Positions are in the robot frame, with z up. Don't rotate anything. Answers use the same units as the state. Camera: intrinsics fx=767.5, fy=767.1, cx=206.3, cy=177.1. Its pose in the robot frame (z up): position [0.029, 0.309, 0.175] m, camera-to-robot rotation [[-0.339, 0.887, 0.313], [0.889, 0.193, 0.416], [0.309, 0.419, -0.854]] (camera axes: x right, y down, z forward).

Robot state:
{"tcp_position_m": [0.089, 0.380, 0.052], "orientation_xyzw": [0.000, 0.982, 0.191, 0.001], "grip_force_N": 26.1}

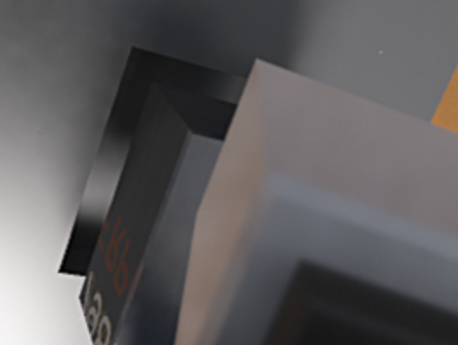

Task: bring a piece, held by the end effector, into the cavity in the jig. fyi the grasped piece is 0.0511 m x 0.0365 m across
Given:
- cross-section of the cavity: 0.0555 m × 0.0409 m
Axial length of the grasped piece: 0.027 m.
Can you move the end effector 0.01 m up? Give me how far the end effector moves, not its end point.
[0.000, 0.000, 0.010]
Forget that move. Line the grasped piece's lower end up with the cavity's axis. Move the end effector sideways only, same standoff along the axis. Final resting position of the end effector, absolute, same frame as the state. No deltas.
[0.088, 0.379, 0.052]
